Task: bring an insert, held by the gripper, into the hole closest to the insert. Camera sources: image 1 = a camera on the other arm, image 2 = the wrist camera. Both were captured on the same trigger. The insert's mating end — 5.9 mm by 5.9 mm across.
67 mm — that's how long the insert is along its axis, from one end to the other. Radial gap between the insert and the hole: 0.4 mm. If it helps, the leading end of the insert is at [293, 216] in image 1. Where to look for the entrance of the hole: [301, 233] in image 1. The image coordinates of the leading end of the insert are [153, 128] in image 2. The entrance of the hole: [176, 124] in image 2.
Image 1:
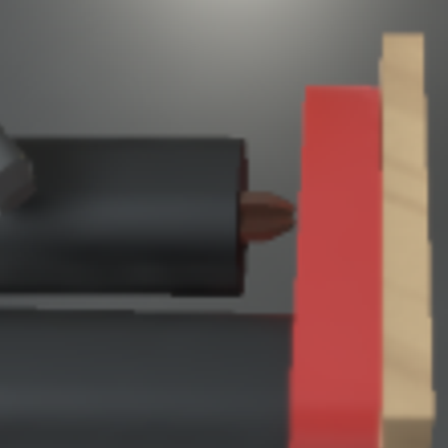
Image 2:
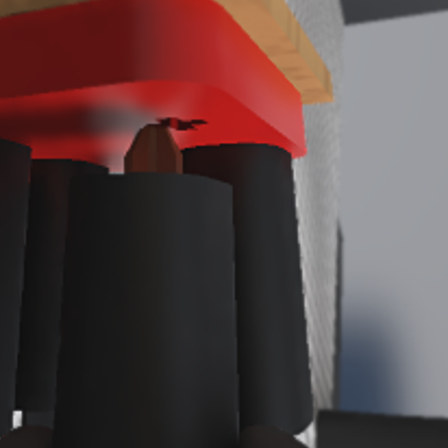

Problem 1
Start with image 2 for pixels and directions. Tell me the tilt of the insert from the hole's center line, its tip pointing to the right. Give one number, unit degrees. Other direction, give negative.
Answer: 1
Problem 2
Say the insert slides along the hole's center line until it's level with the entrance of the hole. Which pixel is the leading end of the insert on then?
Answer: [153, 119]
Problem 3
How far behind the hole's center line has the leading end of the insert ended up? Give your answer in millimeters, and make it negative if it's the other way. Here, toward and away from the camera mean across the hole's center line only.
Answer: -2.6
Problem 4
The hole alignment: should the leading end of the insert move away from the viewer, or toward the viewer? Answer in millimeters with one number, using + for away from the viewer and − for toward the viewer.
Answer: 2.6
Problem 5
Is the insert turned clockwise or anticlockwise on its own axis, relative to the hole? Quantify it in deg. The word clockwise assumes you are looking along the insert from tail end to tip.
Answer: 2° anticlockwise
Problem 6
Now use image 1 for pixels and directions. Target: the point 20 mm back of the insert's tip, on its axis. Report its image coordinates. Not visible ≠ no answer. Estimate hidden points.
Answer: [109, 215]
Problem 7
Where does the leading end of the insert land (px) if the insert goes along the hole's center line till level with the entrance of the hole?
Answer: [302, 216]
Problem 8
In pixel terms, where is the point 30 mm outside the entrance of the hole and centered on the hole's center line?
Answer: [19, 227]
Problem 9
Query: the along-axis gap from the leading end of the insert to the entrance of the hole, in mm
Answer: 1.0
